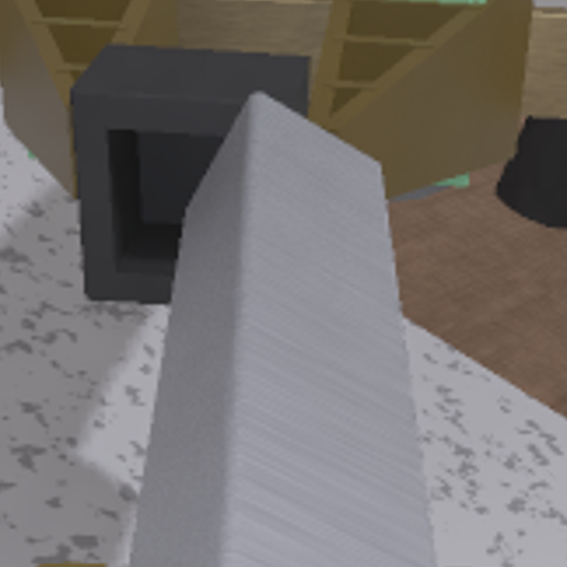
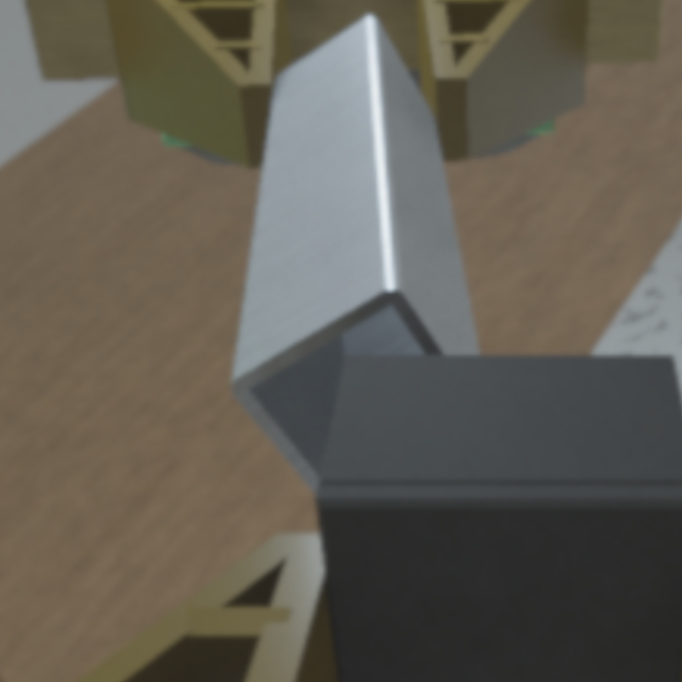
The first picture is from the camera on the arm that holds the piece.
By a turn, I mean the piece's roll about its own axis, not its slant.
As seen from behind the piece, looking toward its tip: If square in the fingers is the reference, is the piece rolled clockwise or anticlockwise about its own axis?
Clockwise
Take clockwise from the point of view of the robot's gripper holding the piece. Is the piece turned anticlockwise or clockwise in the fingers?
Clockwise
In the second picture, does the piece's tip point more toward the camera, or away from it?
Toward
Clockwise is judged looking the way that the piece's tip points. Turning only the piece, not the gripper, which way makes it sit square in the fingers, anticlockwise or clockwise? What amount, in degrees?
Anticlockwise, 29°
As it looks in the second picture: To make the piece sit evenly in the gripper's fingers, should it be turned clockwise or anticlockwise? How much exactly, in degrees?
Clockwise, 29°
